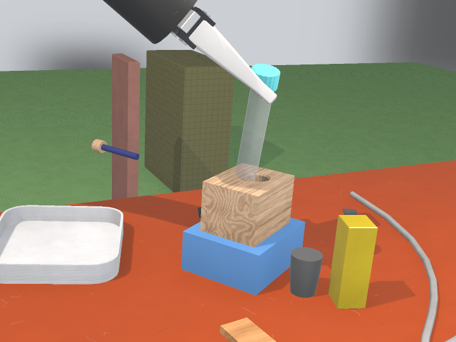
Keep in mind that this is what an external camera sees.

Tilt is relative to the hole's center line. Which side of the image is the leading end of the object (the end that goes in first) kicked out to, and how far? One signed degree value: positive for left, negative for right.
5.4°
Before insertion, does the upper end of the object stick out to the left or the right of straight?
right
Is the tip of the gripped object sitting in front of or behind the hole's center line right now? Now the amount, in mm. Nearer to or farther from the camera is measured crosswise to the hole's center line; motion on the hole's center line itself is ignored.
Hard to tell from this view: somewhere between 20.0 mm in front and 7.0 mm in front. A closer look or another angle would help.
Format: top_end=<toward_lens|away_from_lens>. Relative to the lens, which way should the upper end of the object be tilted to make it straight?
top_end=away_from_lens
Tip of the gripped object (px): (245, 174)
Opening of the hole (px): (257, 177)
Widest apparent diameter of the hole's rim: 23 px
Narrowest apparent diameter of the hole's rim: 7 px
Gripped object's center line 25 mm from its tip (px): (250, 152)
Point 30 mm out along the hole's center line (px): (260, 146)
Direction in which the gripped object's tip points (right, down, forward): [-0.13, 0.81, 0.57]
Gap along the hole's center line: 4.5 mm
